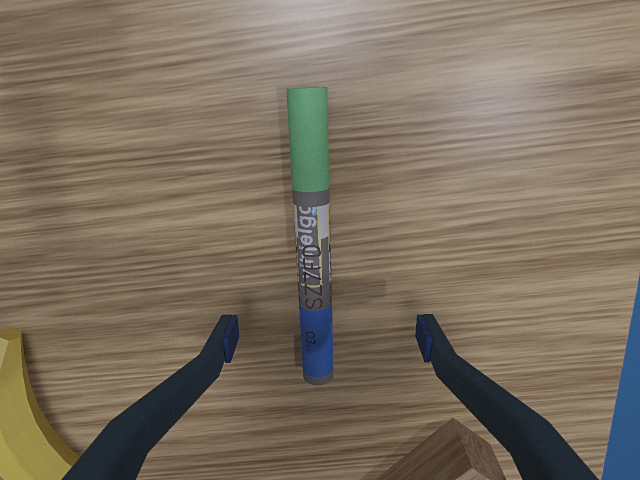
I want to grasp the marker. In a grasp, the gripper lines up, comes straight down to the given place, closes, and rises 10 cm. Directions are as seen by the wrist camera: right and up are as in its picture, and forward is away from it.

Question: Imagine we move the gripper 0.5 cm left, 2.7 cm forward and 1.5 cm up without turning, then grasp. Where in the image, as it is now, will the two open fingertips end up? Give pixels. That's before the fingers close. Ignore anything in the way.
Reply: [240, 282] and [392, 281]

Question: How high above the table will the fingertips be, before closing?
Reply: 0.3 cm

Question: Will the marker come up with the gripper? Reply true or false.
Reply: true

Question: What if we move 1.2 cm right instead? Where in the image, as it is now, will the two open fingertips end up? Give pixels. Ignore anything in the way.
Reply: [268, 325] and [446, 325]

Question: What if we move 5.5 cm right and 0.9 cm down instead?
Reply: [369, 347] and [547, 347]

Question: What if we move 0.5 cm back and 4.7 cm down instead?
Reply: [236, 444] and [418, 444]

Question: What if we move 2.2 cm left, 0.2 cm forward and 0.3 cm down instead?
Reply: [188, 330] and [363, 329]

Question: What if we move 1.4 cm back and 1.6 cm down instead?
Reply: [231, 375] and [424, 375]

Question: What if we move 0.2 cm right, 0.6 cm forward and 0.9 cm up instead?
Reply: [245, 301] and [416, 300]
